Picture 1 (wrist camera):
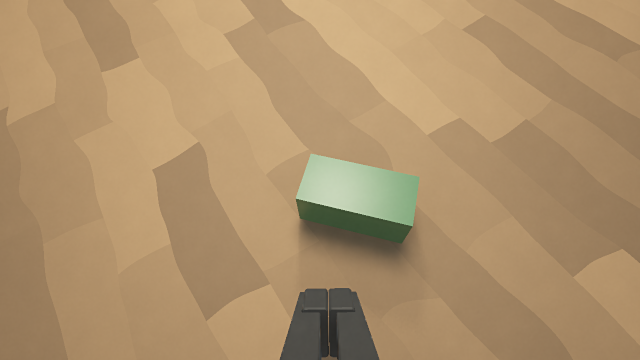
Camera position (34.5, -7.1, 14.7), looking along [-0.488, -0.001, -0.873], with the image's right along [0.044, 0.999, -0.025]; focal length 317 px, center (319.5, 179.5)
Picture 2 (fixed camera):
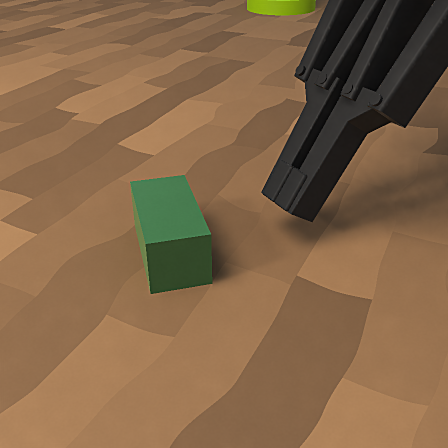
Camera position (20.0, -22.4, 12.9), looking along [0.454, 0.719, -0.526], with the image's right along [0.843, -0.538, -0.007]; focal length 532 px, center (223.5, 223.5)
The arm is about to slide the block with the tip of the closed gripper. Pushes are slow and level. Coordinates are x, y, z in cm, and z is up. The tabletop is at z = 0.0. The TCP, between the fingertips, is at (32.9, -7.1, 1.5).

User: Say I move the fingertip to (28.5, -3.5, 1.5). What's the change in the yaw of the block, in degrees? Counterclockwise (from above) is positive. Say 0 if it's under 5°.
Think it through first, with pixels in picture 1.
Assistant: The push goes from (328, 309) to (400, 201).
In picture 1, it goes mostly up.
The center of mass is at (356, 198).
The push's line passes right of the center of mass.
Pushing up, right of the center of mass, turns it counterclockwise.
Answer: 40

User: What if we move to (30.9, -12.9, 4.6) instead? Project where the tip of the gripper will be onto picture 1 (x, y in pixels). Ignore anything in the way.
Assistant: (150, 243)

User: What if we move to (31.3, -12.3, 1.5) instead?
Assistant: (199, 274)
